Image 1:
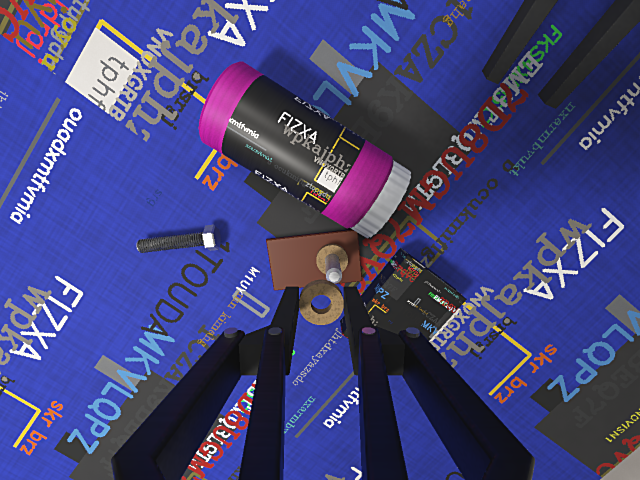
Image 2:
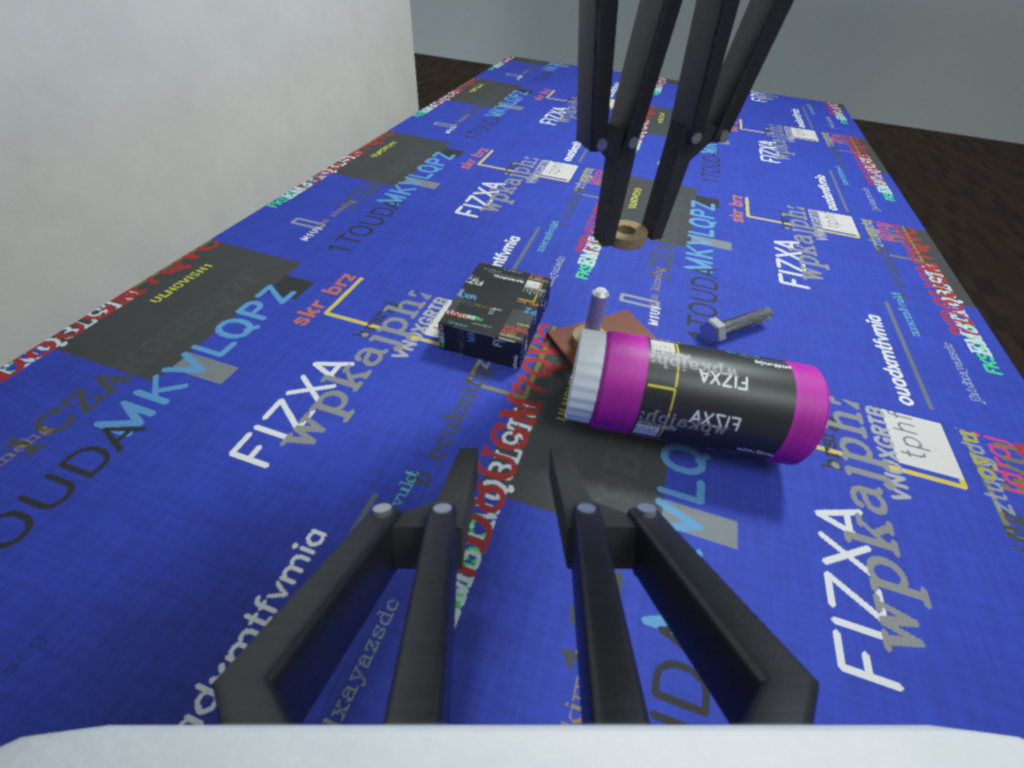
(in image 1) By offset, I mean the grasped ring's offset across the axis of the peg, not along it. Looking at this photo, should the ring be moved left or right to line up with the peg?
It should be moved right.
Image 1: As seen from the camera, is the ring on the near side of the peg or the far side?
far
